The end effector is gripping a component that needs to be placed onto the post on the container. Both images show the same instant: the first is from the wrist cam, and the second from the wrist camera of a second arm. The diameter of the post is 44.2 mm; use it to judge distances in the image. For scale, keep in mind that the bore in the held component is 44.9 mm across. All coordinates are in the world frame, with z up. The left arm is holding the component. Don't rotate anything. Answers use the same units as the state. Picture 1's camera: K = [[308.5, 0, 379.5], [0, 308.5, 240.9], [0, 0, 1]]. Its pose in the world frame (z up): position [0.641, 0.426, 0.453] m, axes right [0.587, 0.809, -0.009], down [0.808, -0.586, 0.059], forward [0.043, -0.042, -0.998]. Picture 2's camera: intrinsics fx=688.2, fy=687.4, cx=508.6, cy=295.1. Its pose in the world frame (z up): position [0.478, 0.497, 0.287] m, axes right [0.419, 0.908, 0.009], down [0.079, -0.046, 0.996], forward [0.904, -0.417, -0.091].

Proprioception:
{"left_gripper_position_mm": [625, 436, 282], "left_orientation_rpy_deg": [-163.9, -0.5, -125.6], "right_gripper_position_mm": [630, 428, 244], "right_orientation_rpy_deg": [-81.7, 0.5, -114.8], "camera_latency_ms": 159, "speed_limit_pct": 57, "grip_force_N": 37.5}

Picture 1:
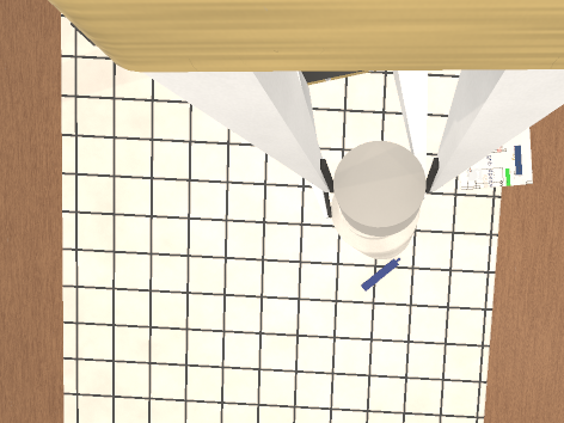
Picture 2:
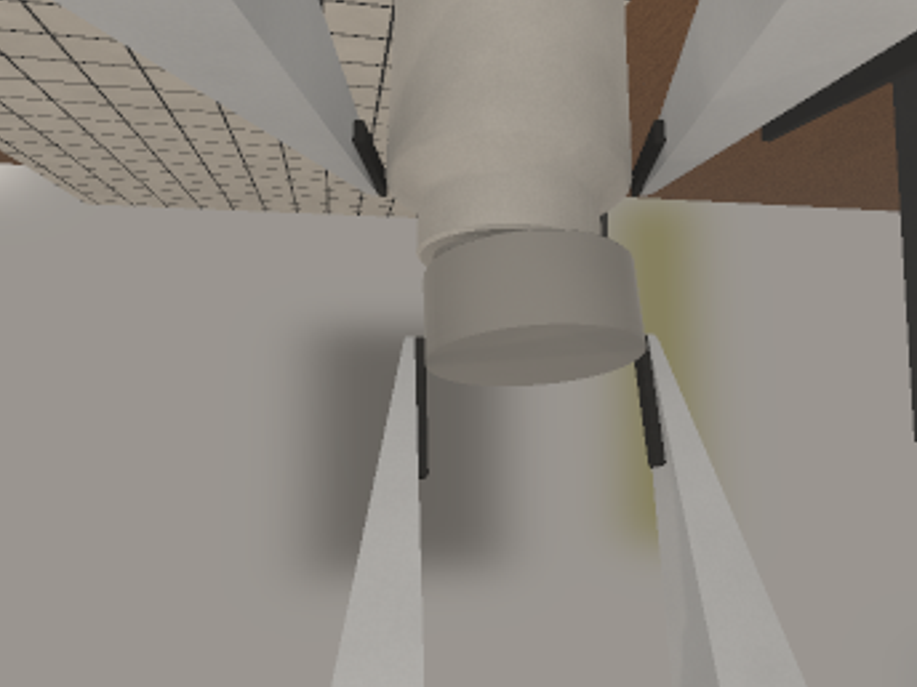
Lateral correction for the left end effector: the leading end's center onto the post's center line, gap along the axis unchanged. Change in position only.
[-1, -5, 0]

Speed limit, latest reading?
57%
